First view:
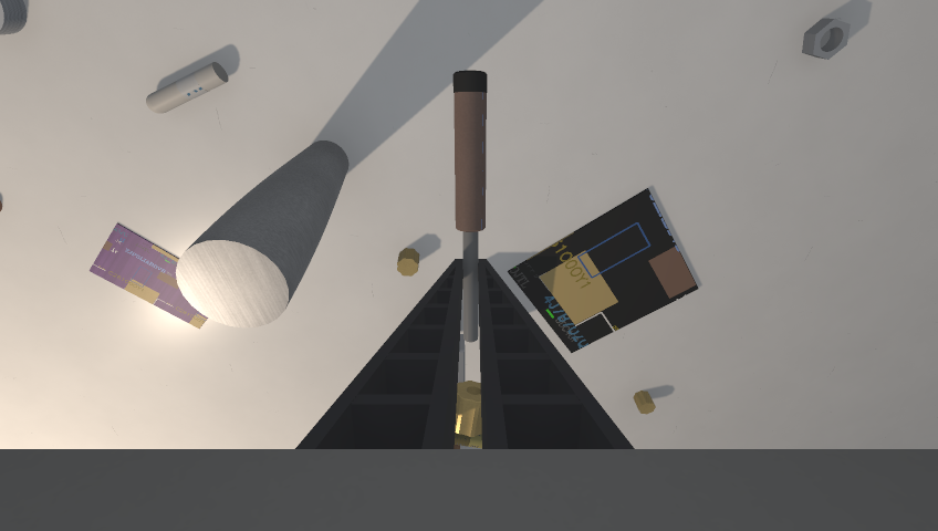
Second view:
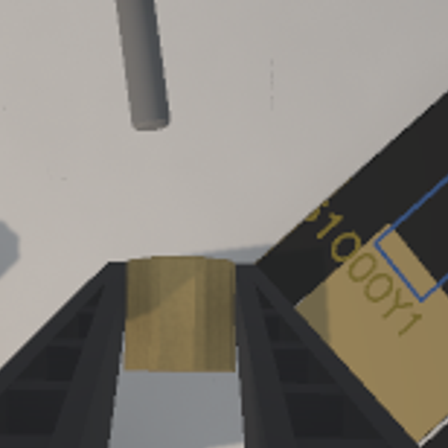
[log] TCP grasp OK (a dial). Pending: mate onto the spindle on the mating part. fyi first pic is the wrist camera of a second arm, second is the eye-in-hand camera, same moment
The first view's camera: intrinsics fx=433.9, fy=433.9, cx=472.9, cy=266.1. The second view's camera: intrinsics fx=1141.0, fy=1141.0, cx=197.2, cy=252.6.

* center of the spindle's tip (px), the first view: (470, 339)
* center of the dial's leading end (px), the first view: (473, 390)
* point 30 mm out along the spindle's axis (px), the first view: (470, 405)
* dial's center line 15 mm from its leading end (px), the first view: (468, 422)
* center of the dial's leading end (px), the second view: (181, 262)
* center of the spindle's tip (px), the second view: (152, 128)
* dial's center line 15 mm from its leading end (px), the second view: (180, 366)
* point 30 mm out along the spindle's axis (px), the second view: (178, 328)
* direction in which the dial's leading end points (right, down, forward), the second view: [0.01, -0.99, 0.12]
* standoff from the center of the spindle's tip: 20.6 mm
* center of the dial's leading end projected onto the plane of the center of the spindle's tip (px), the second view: (162, 122)
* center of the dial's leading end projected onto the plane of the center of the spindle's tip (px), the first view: (473, 344)
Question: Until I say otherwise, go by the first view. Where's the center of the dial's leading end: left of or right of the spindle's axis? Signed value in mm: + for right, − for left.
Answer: 1.2
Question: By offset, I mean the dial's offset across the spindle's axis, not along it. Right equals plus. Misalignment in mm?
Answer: 1.2 mm
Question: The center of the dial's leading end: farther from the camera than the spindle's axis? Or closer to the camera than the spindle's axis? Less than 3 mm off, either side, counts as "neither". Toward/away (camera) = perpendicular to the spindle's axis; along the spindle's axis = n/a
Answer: closer
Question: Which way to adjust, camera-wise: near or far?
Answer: Far.
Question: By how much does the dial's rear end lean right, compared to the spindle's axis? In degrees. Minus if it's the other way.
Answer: -9
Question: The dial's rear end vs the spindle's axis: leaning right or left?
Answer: left
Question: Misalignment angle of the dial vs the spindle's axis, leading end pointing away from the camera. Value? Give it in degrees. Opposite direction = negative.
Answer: 2
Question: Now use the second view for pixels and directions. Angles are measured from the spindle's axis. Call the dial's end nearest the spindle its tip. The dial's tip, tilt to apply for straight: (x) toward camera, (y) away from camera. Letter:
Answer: x
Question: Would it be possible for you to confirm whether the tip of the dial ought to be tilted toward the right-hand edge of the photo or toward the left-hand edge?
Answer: It ought to be tilted toward the left-hand edge.
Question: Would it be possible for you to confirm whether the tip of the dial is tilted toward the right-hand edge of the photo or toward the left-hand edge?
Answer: It is tilted toward the right-hand edge.
